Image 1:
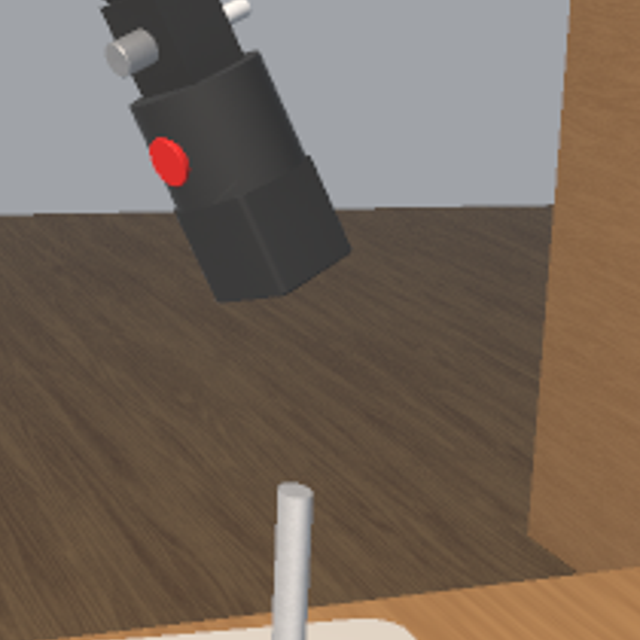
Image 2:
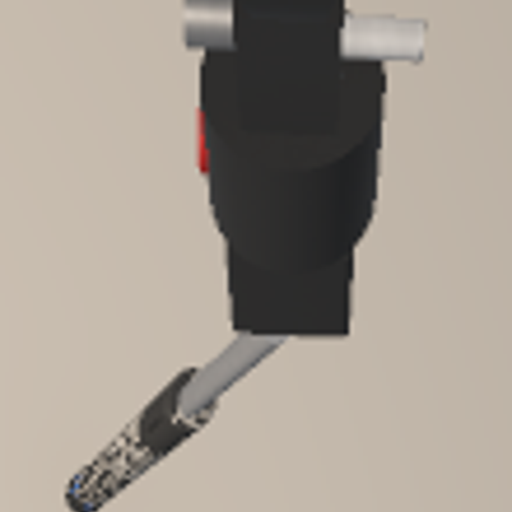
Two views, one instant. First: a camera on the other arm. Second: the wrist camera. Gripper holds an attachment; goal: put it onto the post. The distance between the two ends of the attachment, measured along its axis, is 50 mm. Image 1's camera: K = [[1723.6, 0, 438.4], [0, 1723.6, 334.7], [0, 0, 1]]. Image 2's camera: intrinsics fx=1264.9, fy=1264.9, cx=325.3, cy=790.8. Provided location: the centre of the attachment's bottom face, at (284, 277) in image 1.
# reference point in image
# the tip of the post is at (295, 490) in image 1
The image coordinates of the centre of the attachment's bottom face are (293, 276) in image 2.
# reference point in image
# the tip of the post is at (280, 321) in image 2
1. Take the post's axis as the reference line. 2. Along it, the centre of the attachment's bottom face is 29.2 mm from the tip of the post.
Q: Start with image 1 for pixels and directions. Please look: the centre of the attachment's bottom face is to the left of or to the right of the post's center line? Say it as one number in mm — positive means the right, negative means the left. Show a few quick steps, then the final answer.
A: Leading end at (284, 277), post at (295, 490)
Gap along the axis ≈ 29.2 mm
Pushed straight on, it lands at (274, 516)
Its miss has a component of 19.5 px to the left
Scale that way ≈ 8.2 px/mm
Offset = 19.5 / 8.2 = 2.4 mm
Final answer: -2.4

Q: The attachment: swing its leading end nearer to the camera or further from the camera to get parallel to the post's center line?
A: nearer

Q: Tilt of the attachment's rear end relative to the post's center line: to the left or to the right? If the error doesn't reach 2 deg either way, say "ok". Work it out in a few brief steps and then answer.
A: Leading end at (284, 277)
30 mm back along its center line: (174, 36)
If it were straight, that would be at (296, 15)
The difference has a component of 120.2 px to the left
At about 9.06 px/mm, that's 120.2 / 9.06 = 13.3 mm
Its rear end leans asin(13.3 / 30) = 26° that way, so its leading end points to the right
Final answer: left

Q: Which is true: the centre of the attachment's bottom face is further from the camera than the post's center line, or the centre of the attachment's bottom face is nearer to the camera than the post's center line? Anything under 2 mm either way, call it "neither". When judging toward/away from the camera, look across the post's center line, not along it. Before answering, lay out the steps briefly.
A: Image 1: leading end at (284, 277), post at (295, 490)
Image 2: leading end at (293, 276), post at (280, 321)
Let g be the gap along the axis, d the offset away from image 1's camera, and s the offset to the right in image 1
s ≈ -2.4 mm
In image 1 it looks 24.4 mm out along the axis: 0.94 g + 0.33 d = 24.4
In image 2 it looks 3.7 mm out along the axis: 0.42 g + 0.91 d + 0.01 s = 3.7
Solving: g = 29.3 mm, d = -9.4 mm
Final answer: nearer

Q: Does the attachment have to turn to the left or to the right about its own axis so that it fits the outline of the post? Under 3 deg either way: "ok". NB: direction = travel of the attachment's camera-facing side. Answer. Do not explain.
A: left

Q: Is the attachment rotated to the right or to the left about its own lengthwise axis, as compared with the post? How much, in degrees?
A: 18 deg right
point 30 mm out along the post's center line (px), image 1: (306, 255)
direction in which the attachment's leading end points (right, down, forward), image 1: [0.38, 0.88, 0.28]
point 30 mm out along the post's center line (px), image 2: (376, 236)
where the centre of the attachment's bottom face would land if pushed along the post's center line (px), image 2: (213, 353)

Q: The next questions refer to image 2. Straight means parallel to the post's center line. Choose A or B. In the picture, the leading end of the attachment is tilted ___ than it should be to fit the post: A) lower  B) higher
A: A

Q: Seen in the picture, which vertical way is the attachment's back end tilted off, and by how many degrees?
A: Up, 18°
